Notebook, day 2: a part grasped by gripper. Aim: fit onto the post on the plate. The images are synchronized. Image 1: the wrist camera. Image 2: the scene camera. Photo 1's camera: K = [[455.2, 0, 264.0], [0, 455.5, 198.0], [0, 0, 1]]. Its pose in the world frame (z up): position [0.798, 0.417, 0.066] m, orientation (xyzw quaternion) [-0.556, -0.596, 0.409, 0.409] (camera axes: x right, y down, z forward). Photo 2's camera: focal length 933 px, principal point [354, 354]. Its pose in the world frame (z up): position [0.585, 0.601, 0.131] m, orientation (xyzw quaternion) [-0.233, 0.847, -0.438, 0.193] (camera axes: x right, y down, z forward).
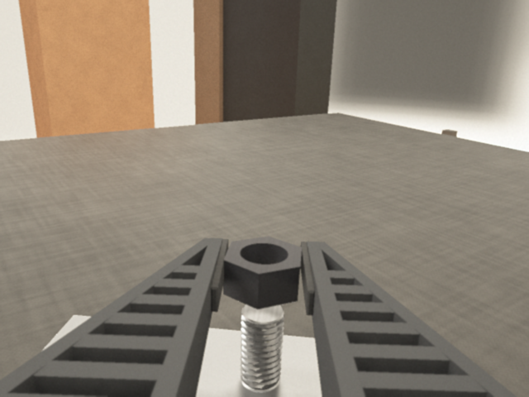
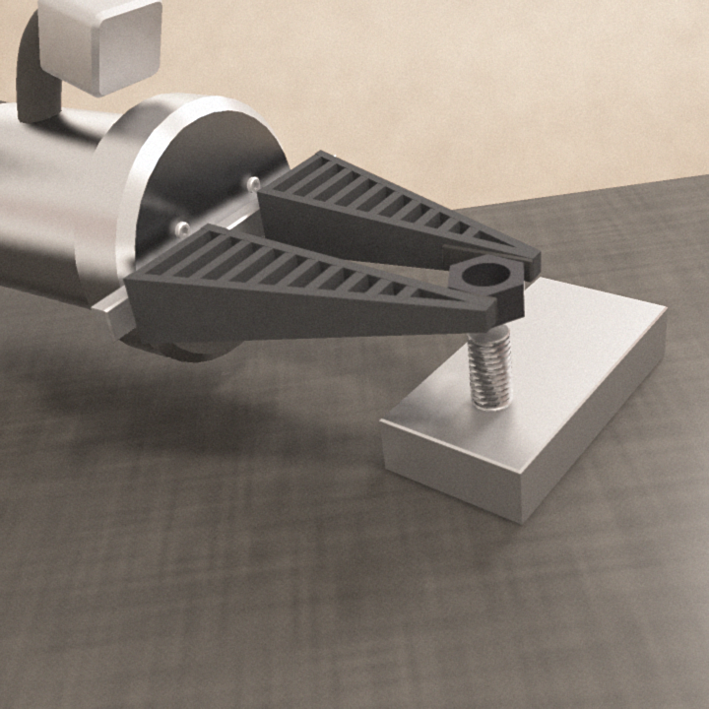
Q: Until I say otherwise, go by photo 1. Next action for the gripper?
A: It's lined up and straight, so guide it straight on.
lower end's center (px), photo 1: [262, 287]
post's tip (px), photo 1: [262, 310]
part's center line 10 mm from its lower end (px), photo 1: [264, 253]
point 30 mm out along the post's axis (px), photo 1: [266, 207]
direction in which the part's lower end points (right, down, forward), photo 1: [-0.04, 0.94, 0.33]
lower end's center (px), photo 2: [487, 308]
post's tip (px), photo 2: [488, 330]
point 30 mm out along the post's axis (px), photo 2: [482, 230]
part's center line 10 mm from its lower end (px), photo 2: [485, 275]
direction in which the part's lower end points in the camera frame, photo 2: [0.13, 0.83, 0.55]
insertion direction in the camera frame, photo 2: [0.12, 0.83, 0.54]
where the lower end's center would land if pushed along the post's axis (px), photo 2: [489, 330]
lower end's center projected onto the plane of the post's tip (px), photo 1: [261, 310]
